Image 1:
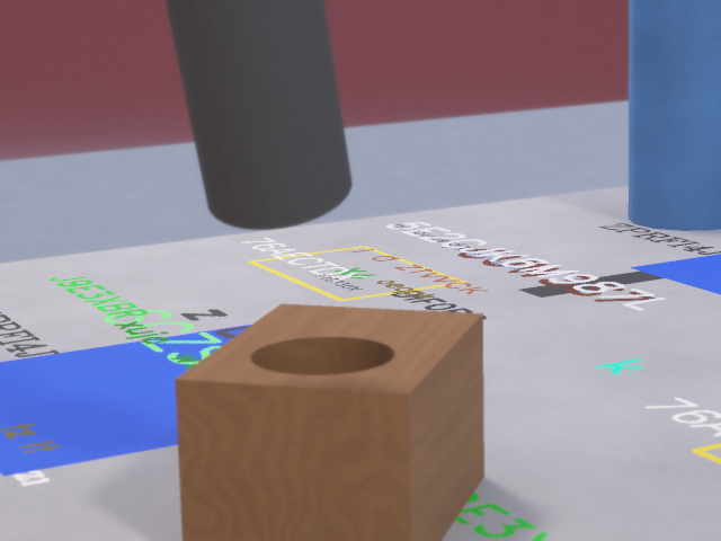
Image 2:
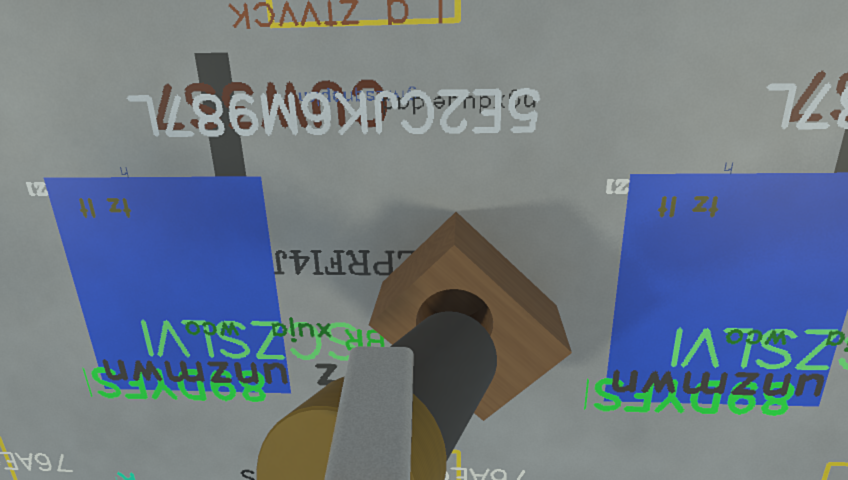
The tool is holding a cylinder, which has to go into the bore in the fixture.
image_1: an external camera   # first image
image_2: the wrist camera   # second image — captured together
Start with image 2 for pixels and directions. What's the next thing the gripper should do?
Swing the cylinder's tail end 15° right and 15° to the far side, pivoting on its tip. Move the cylinder 8 mm to the far side. Then push it straight in.
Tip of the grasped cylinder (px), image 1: [279, 191]
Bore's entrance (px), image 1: [322, 355]
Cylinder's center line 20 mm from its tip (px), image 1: [263, 101]
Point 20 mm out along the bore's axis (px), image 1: [320, 259]
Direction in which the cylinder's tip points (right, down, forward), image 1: [0.13, 0.84, 0.53]
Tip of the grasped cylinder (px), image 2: [451, 356]
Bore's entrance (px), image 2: [454, 323]
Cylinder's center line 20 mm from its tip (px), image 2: [433, 378]
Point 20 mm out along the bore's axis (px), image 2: [453, 353]
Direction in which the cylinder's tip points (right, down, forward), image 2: [0.32, -0.11, 0.94]
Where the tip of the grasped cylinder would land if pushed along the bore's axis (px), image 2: [454, 303]
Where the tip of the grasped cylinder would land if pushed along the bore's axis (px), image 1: [285, 361]
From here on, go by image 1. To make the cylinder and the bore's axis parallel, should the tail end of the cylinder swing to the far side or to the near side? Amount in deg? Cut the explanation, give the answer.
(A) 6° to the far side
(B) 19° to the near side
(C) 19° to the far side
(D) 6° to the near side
C
